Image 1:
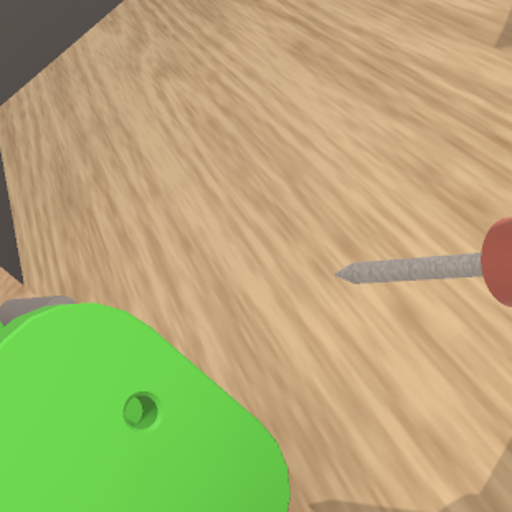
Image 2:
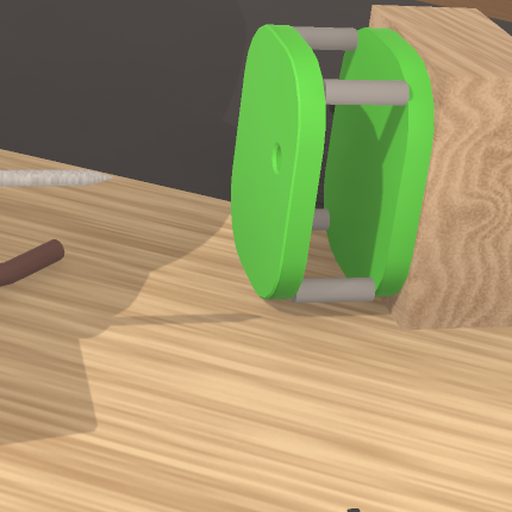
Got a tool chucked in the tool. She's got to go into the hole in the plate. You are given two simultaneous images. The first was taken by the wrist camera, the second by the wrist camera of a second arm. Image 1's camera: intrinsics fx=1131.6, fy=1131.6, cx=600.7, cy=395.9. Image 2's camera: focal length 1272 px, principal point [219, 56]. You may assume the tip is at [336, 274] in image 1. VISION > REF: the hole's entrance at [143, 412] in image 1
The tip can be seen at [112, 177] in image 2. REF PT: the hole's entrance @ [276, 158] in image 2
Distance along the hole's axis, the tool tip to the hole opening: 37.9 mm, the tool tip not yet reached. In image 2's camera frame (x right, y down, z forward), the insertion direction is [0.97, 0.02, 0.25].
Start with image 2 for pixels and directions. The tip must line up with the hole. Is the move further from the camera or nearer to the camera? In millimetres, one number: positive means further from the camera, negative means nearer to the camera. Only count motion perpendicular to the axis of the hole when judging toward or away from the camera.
21.7
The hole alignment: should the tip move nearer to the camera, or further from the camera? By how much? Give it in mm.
further, 21.7 mm
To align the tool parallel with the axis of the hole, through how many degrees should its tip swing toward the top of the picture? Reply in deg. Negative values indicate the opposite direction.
0
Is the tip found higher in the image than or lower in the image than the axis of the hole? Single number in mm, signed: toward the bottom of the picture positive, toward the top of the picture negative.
3.7
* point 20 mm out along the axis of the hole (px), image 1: [212, 417]
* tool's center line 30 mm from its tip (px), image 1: [485, 264]
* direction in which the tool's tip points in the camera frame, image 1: [-0.76, -0.03, 0.65]
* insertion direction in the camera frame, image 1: [-0.76, -0.02, 0.65]
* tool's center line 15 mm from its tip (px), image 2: [29, 178]
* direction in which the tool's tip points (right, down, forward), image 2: [0.97, 0.02, 0.25]
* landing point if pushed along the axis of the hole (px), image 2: [310, 177]
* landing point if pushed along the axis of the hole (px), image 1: [193, 285]
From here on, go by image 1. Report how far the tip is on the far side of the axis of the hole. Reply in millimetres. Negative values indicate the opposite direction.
9.0
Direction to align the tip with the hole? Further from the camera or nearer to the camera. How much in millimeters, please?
nearer, 9.0 mm
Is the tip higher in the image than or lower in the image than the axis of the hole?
higher
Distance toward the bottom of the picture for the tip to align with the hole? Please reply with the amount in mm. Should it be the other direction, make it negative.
20.1
